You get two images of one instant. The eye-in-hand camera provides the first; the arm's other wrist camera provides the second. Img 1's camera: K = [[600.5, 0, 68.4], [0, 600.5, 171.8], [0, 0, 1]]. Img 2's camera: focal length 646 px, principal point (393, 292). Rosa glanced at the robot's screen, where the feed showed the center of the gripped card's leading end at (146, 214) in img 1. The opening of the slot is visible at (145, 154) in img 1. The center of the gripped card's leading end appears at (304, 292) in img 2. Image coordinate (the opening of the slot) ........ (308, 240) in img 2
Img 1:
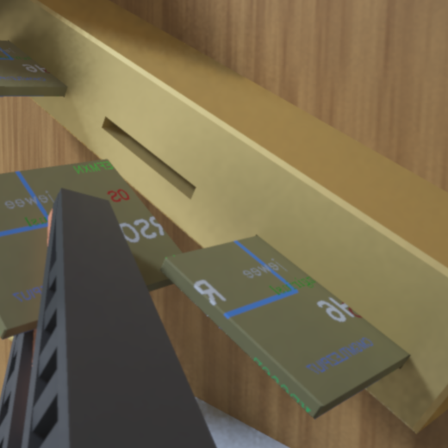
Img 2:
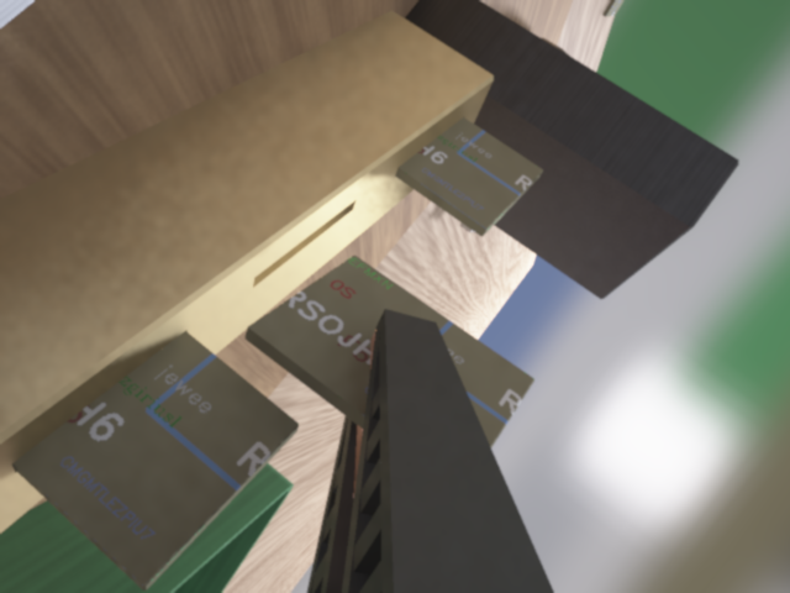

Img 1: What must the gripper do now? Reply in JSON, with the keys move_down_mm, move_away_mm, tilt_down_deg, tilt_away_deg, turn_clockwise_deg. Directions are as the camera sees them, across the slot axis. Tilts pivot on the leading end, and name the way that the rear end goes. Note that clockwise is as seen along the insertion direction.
{"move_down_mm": -9.8, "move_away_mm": 6.2, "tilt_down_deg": -2, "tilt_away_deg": -2, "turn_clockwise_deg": -11}
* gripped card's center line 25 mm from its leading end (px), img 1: (9, 245)
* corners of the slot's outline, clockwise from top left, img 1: (105, 116), (196, 187), (190, 199), (101, 127)
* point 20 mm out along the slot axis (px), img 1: (51, 162)
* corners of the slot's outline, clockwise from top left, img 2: (254, 277), (356, 199), (353, 209), (252, 288)
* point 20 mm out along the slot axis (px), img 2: (411, 317)
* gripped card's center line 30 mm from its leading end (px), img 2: (487, 424)
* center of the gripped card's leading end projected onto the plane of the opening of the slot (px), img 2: (262, 260)
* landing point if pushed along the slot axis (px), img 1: (179, 209)
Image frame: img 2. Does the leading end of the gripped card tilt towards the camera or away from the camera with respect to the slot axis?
away
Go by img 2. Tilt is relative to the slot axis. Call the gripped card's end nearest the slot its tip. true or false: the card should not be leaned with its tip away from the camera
true
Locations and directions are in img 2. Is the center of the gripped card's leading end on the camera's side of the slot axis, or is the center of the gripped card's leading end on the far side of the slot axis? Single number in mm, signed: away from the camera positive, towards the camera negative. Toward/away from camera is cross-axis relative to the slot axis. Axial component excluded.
-9.7
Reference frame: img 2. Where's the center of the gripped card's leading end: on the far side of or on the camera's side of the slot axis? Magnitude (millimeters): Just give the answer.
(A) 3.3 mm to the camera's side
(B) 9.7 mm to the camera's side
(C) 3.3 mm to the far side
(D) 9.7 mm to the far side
B
